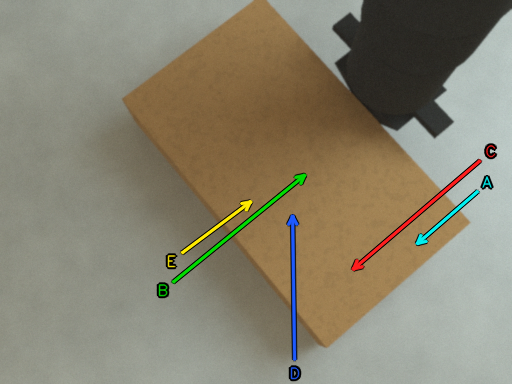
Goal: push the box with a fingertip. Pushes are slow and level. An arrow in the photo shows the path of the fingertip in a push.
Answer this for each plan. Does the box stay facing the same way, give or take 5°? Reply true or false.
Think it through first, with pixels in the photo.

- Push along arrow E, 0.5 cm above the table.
Center of mass: (289, 168)
Path: (182, 252) to (250, 202)
Looking along the push, its line passes 0.1 cm left of the center of mass.
That leaves almost no lever to turn it.
Answer: true
